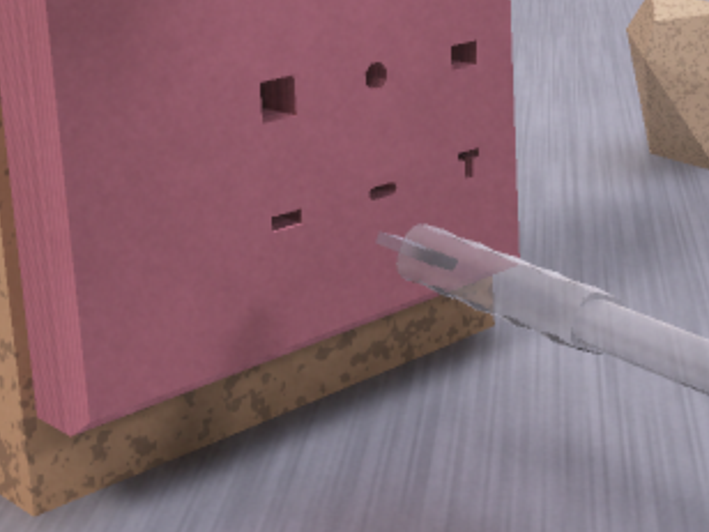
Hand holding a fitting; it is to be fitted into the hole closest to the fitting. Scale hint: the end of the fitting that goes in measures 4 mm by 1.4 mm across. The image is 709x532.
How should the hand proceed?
Tilt the fitting's back end 3 degrees up in the image, pivoting on its leading end. Turn it 26 degrees counterclockwise, as seen from its back end. Shift the fitting 1.4 mm down in the image and 0.9 mm away from the camera. Then push it straight in.

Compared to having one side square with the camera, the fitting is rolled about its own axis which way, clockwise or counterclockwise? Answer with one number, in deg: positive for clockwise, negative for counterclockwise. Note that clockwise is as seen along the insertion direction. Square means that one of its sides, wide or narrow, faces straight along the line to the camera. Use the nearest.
-5

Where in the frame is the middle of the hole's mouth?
(287, 220)

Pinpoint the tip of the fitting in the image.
(388, 240)

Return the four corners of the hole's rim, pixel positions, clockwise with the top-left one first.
(272, 218), (300, 209), (301, 222), (273, 231)

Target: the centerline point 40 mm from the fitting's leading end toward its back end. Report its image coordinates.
(658, 348)

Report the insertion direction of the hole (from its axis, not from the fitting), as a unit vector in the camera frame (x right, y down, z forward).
[-0.72, -0.13, 0.68]

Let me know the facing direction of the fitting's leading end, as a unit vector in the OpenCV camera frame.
[-0.72, -0.19, 0.67]

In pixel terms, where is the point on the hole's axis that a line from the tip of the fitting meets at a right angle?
(390, 253)

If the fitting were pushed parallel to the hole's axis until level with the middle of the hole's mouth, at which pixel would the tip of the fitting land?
(285, 208)

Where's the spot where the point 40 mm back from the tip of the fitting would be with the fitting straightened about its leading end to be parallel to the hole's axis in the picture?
(660, 323)

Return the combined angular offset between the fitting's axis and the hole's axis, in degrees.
4 degrees

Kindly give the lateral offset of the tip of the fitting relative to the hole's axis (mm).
1.7 mm
